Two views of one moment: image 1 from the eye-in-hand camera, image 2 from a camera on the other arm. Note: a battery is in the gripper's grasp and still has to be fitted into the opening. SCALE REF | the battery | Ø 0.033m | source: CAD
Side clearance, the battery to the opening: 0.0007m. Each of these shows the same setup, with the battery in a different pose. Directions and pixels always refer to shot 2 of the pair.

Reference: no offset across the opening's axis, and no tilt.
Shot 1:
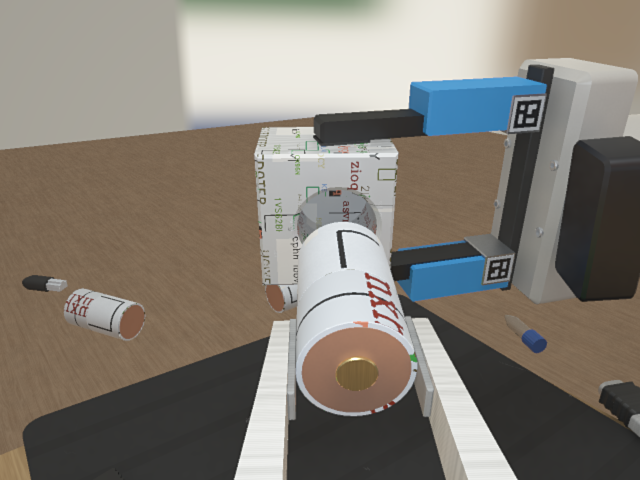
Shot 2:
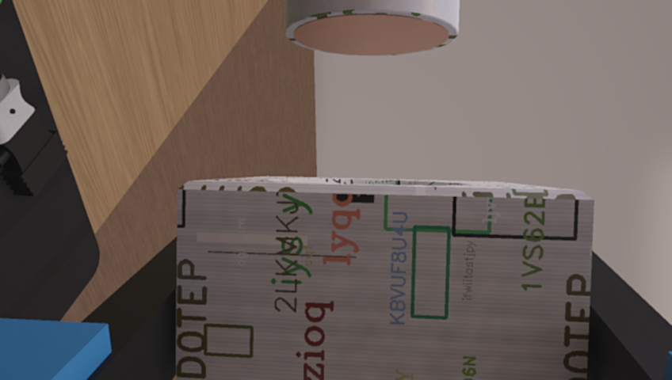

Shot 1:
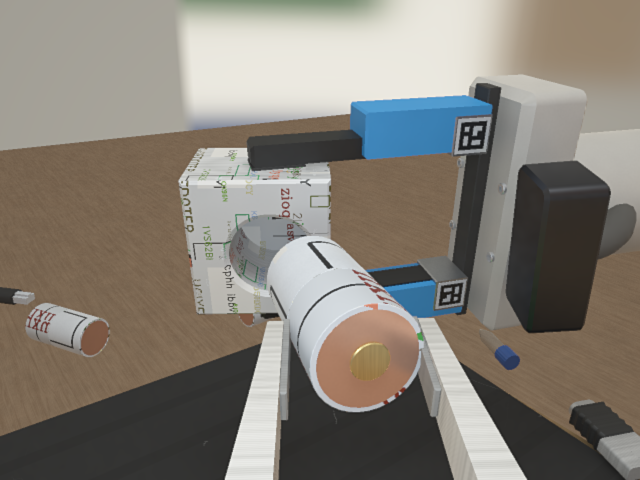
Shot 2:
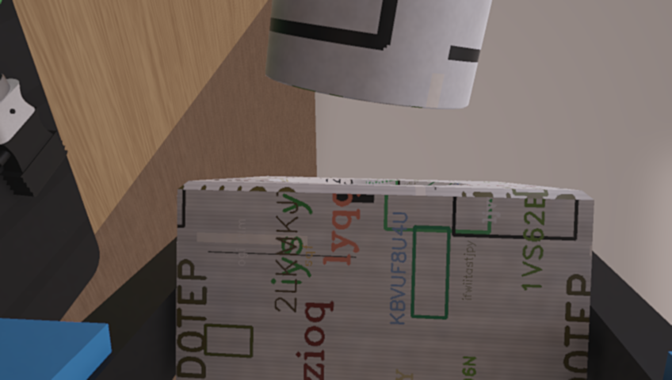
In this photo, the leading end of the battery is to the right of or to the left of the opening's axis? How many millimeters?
Left, 0.6 mm

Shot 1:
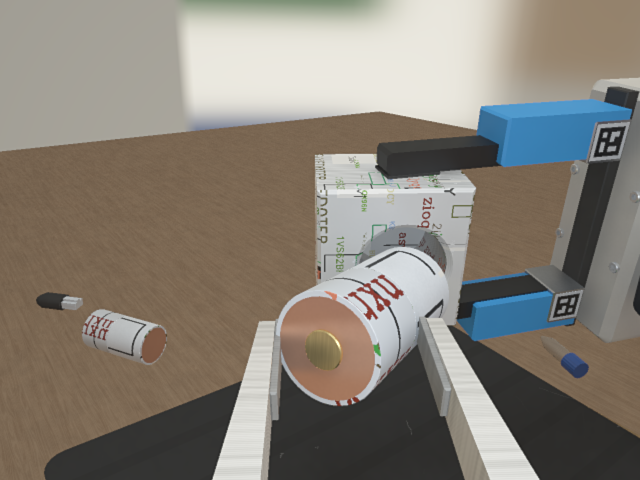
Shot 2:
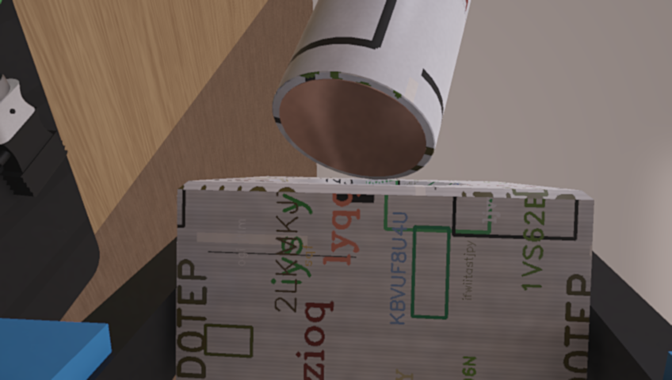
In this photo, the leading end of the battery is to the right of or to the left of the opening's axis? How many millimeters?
Left, 3.3 mm

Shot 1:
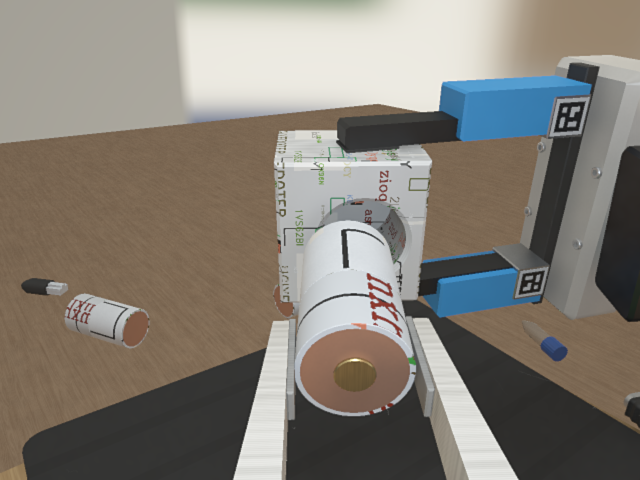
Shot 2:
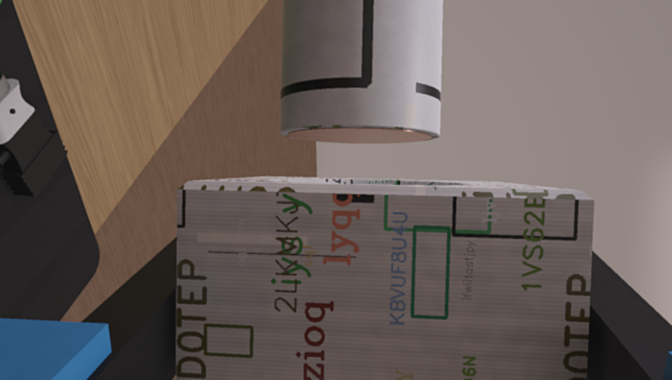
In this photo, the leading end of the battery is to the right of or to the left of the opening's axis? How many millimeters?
Left, 1.8 mm

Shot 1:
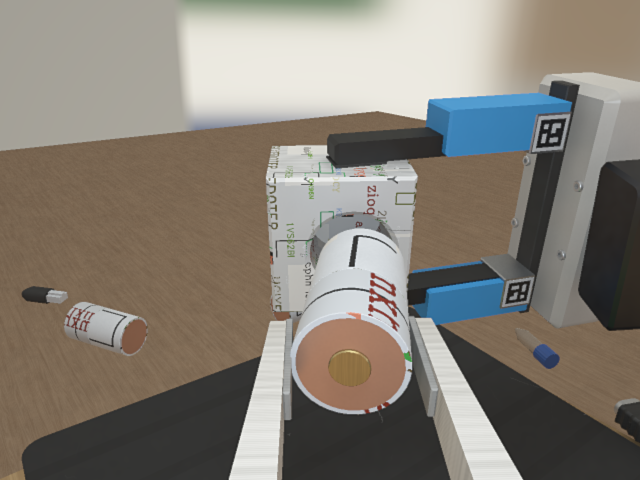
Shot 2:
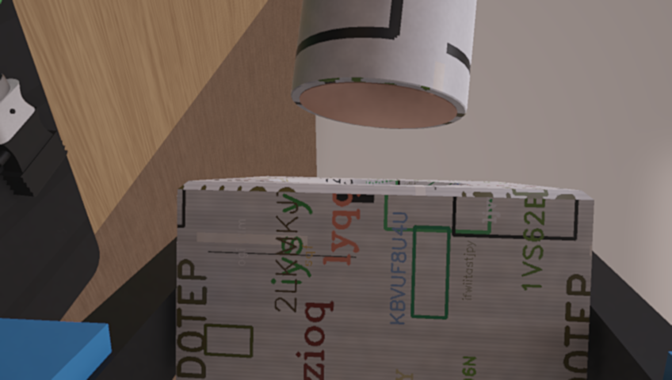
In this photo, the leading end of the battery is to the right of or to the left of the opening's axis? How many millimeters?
Right, 1.6 mm
